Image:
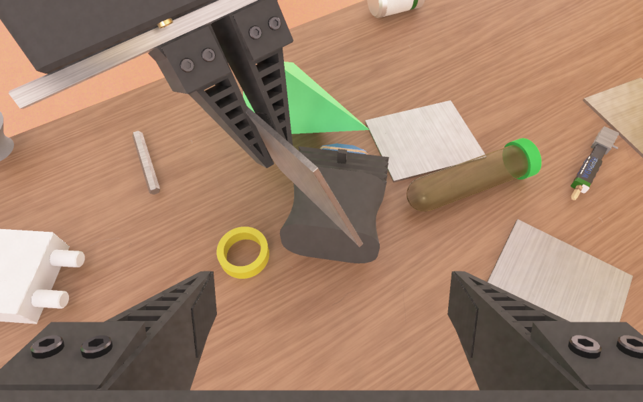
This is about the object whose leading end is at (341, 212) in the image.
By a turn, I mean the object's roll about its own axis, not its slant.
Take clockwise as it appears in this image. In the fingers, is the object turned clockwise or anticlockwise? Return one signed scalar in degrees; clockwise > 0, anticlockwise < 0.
-13

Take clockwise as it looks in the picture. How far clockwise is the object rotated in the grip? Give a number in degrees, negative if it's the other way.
-13

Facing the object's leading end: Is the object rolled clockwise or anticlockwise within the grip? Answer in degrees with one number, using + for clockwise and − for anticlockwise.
-13

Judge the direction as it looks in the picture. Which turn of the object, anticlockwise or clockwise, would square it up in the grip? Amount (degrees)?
13° clockwise
